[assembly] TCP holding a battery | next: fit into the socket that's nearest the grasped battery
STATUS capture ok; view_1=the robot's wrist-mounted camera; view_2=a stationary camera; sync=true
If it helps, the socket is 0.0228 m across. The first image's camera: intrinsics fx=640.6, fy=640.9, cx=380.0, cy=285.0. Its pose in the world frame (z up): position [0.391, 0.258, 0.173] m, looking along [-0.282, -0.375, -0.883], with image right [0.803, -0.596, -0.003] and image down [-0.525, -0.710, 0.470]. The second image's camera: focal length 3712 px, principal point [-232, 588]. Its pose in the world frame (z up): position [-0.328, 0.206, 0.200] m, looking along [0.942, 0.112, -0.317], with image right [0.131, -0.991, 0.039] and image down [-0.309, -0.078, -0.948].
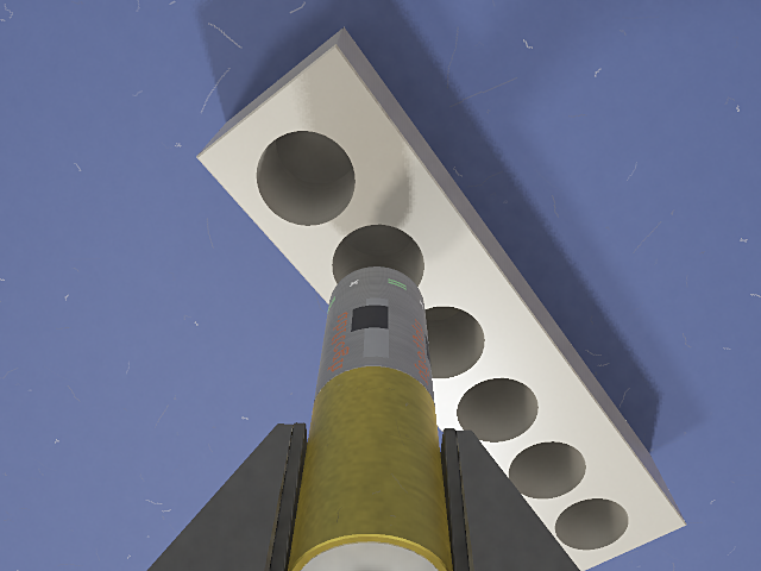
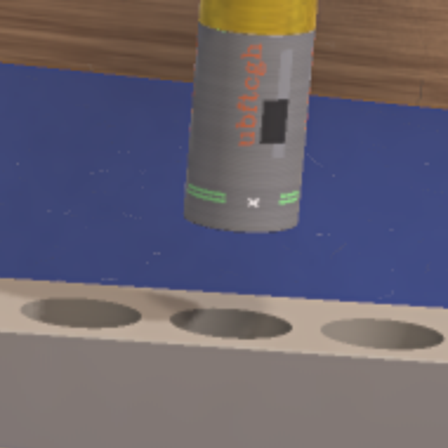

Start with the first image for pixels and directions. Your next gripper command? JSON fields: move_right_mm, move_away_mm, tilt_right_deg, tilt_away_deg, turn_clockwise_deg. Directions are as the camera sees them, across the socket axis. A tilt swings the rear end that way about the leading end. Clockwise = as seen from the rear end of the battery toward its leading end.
{"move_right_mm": 0.2, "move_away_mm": -0.4, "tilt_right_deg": 0, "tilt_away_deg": 0, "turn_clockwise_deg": 0}

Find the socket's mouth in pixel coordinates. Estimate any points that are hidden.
[378, 267]

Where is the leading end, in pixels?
[376, 308]

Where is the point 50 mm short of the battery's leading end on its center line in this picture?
[372, 476]

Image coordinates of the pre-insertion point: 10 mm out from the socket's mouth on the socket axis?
[377, 286]

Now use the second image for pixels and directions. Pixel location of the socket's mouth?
[231, 323]

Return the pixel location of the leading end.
[240, 220]

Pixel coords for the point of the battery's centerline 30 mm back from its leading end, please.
[253, 58]

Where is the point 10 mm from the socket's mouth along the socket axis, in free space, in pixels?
[235, 270]

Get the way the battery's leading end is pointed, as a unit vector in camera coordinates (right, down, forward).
[-0.04, 0.95, 0.32]

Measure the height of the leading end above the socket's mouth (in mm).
19.6 mm

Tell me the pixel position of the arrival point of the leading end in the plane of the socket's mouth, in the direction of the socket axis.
[231, 324]

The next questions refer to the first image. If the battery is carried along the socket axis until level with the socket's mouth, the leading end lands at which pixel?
[377, 268]

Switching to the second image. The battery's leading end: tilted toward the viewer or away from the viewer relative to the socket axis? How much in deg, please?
0°
